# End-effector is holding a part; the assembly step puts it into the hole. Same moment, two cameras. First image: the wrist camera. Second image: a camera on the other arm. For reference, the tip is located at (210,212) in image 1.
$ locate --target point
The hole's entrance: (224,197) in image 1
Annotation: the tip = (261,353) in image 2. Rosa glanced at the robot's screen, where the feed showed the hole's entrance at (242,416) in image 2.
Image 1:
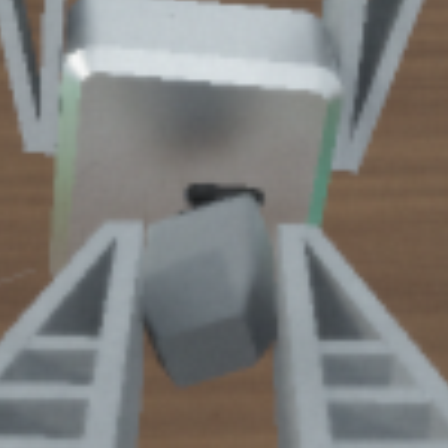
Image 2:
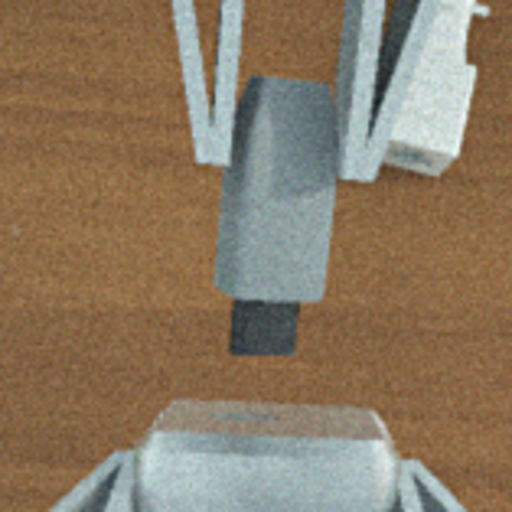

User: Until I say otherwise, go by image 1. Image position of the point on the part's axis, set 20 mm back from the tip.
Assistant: (209,297)
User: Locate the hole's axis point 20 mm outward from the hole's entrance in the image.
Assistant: (235,301)
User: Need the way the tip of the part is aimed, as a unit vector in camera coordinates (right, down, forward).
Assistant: [-0.03, -0.42, 0.91]
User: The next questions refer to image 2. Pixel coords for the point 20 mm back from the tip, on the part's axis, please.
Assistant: (279,179)
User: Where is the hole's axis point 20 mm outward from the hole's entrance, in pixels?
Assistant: (247,248)
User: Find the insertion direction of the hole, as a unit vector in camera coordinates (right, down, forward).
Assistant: [-0.04, 0.98, 0.21]
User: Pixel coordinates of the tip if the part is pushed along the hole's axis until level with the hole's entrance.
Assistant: (259,420)
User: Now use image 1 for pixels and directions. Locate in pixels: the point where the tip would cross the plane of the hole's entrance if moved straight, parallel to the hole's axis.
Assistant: (207,174)
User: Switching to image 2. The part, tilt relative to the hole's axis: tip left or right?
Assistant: left
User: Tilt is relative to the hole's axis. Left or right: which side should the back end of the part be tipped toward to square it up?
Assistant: Left
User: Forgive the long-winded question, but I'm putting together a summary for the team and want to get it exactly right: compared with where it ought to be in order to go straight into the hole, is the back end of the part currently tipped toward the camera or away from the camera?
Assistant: Toward
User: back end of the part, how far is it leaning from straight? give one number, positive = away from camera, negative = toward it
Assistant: -8°
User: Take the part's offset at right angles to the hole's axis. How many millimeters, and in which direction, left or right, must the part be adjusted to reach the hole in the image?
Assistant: 2.1 mm, left
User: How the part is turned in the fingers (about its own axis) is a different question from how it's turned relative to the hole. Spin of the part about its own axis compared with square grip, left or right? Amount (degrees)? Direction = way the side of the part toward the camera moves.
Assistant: right, 20°
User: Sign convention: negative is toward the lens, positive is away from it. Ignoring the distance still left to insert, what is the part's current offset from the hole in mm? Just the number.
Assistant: -2.8
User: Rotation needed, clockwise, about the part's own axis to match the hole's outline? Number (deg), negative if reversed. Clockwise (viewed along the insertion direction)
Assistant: +26
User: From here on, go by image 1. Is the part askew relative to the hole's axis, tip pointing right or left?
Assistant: right
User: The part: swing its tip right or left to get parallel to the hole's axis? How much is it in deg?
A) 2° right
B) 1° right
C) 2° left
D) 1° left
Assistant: C
